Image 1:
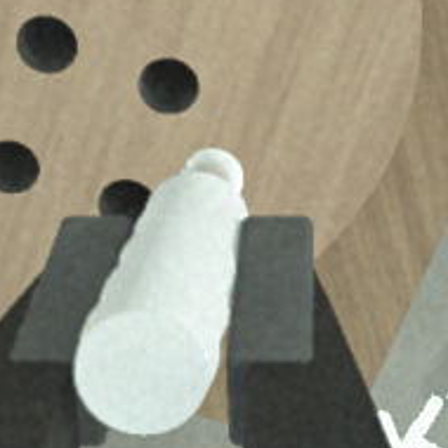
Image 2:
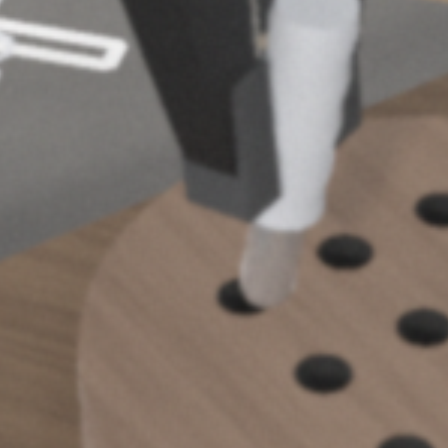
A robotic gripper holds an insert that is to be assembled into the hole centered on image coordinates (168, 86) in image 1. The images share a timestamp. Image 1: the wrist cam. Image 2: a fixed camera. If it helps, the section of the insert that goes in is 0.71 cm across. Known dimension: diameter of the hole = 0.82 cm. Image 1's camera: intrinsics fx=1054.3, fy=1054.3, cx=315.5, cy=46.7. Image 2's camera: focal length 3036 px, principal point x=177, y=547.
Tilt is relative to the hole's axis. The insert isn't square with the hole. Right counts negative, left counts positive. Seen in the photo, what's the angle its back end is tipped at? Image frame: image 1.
3°
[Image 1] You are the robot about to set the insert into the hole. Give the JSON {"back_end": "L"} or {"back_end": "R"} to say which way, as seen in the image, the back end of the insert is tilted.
{"back_end": "L"}
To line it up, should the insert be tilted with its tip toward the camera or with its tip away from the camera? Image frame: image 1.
Tilt it 8° with its tip toward the camera.
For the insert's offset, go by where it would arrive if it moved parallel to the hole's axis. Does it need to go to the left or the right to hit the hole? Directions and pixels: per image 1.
left
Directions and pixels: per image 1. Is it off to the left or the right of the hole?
right
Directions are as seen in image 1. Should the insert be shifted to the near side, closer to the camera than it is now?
Yes
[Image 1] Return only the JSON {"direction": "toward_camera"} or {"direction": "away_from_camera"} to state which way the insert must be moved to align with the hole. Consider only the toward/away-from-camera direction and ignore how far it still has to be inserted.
{"direction": "toward_camera"}
